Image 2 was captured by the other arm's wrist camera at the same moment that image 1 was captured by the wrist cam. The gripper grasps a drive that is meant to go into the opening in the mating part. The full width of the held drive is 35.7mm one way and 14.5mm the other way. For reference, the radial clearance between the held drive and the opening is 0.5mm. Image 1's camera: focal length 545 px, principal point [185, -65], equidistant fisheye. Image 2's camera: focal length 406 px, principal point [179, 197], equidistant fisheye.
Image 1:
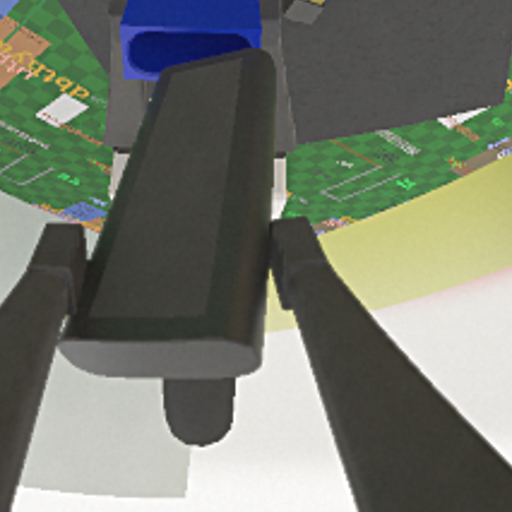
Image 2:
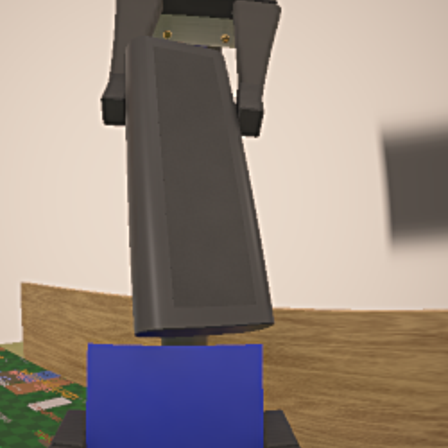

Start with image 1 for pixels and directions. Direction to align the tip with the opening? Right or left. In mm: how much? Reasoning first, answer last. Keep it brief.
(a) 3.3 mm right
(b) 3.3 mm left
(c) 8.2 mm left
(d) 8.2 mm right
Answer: Tip at [216, 77], opening at [190, 55]
Gap along the axis ≈ 3.4 mm
Pushed straight in, it lands at [216, 70]
Its miss has a component of 27.3 px right
Scale that way ≈ 3.34 px/mm
Offset = 27.3 / 3.34 = 8.2 mm
Answer: c
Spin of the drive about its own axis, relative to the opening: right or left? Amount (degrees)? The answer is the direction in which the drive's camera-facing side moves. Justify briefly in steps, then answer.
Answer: Across its tip, its midline runs from [161, 88] to [274, 63]
Matched to the opening, that would run from [157, 72] to [276, 80]
So it's rolled about 20° left
Answer: 20° left
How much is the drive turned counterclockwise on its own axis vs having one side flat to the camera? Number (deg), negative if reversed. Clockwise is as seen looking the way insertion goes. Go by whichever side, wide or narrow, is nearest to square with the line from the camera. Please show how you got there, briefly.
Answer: Across its tip, its midline runs from [161, 88] to [274, 63]
Square to the camera, that would run from [157, 65] to [275, 87]
So it's rolled about 27° counterclockwise
Answer: 27
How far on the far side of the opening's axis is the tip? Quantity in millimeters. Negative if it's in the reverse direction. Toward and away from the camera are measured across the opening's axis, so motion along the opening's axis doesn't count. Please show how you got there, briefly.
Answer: Image 1: tip at [216, 77], opening at [190, 55]
Image 2: tip at [207, 332], opening at [175, 345]
Let g be the gap along the axis, d the offset away from image 1's camera, and s the offset to the right in image 1
s ≈ 8.2 mm
In image 1 it looks 5.6 mm out along the axis: 0.59 g + 0.81 d - 0.03 s = 5.6
In image 2 it looks 3.4 mm out along the axis: 1.0 g = 3.4
Solving: g = 3.4 mm, d = 4.7 mm
Answer: 4.7
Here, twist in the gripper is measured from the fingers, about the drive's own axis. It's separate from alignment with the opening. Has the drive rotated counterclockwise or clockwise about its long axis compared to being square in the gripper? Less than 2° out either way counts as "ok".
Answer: counterclockwise
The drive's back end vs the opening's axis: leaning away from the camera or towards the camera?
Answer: towards
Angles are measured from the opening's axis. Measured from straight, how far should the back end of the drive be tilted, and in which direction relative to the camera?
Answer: 5°, away from the camera
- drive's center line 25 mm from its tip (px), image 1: [206, 128]
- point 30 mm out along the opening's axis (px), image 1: [183, 124]
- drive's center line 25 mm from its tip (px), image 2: [196, 238]
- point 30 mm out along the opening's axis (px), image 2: [175, 234]
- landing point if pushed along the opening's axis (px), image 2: [207, 345]
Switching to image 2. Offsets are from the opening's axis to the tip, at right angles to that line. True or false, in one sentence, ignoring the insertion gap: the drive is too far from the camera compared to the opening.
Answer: False, it is not too far from the camera.
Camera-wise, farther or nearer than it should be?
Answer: Nearer
